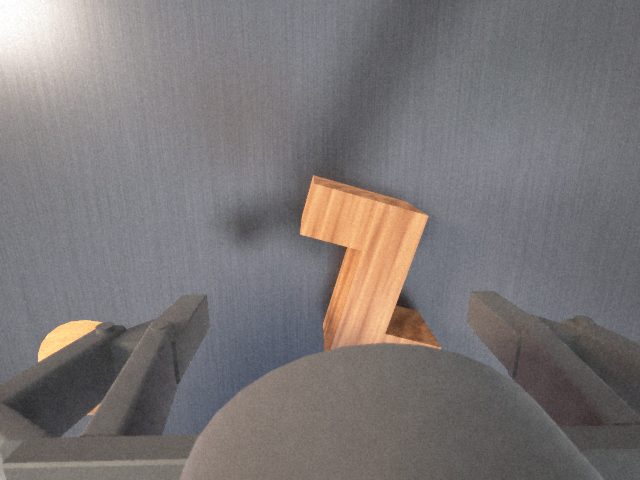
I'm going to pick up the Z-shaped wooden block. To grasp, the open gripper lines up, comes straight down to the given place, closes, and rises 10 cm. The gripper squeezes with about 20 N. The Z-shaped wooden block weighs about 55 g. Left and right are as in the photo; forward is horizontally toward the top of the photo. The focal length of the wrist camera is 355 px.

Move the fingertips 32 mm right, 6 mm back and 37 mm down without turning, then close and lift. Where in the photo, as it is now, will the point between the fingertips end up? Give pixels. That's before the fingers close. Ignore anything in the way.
(400, 284)

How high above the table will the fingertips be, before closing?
16 mm

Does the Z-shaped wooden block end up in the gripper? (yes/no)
yes

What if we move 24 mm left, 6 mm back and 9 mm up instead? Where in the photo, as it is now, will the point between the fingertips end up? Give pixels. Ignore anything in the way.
(272, 337)
